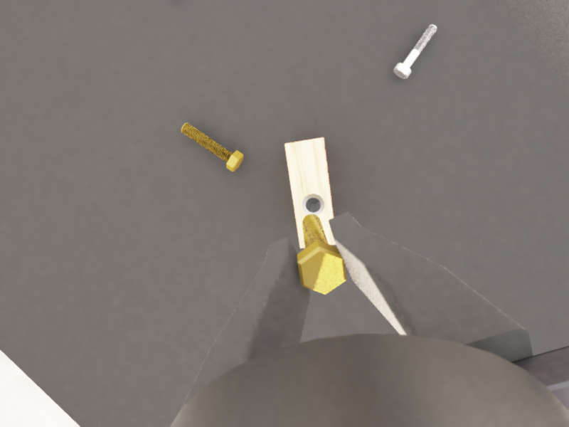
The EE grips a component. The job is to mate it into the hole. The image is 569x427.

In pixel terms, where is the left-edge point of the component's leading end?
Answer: [302, 222]

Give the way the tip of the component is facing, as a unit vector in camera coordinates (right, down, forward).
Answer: [0.02, -0.26, 0.97]

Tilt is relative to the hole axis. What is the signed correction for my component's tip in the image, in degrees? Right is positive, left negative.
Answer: 5°

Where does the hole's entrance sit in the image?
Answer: [313, 205]

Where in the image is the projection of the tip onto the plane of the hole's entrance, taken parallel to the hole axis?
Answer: [312, 205]

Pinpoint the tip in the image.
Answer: [311, 222]

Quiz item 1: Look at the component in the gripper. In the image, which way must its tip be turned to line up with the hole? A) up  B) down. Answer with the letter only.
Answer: B

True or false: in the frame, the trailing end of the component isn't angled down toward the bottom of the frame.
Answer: False

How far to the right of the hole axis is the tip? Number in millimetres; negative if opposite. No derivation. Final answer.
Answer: -0.7

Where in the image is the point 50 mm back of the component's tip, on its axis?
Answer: [318, 254]

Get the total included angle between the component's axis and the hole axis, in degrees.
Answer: 6°
